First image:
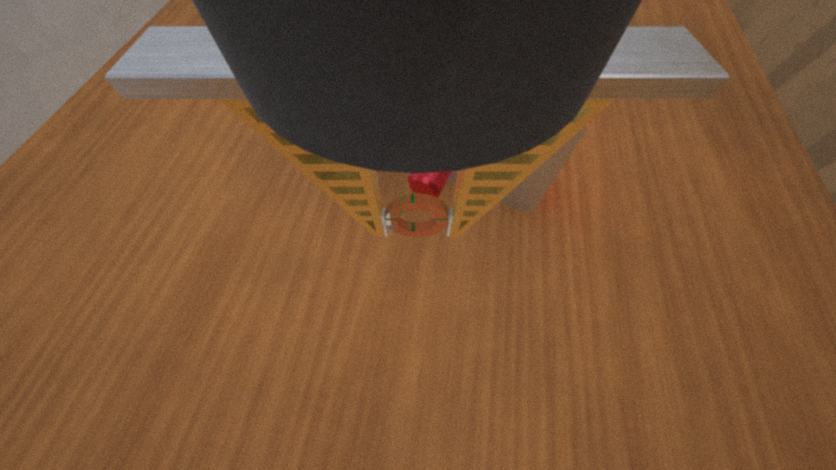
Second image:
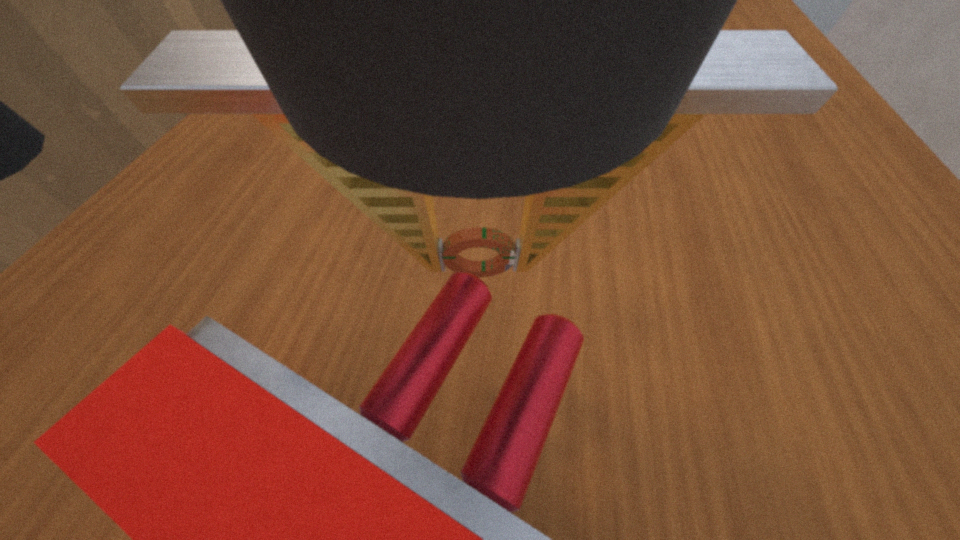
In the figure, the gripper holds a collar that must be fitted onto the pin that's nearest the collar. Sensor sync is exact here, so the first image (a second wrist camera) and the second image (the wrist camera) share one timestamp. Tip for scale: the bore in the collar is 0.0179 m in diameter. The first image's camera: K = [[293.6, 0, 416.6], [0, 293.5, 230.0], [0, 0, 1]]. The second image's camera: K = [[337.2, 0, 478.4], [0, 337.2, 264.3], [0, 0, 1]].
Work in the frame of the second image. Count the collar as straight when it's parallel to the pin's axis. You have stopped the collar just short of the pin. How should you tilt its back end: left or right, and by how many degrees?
Right, 28°

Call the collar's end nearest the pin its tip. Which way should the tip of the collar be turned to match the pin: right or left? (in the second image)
Left

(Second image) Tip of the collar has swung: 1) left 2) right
2

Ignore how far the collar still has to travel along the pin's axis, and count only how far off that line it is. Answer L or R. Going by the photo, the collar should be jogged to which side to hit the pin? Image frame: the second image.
R

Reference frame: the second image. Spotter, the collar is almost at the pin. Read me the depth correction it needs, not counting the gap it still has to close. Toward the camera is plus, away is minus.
+1.8 mm

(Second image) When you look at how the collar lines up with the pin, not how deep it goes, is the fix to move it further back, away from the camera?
No
